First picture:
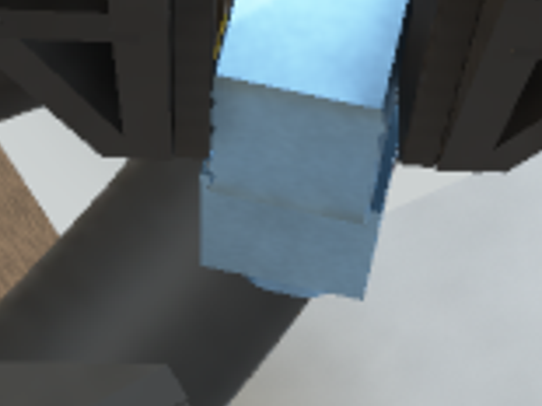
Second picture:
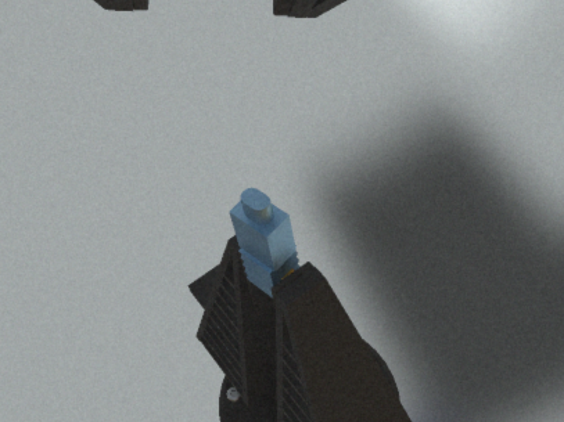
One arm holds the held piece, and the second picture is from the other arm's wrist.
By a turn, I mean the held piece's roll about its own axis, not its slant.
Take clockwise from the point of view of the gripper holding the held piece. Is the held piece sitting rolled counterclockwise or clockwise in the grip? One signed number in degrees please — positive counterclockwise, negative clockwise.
-11.3
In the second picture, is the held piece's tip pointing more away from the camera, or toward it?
toward
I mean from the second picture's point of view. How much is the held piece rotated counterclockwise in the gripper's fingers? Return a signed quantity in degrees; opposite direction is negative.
+11.3
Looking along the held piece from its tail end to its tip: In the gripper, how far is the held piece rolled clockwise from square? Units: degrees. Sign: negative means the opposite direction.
+11.3
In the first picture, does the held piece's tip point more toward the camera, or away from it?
away
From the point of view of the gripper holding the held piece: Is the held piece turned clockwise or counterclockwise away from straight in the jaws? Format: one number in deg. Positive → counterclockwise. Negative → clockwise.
-11.3
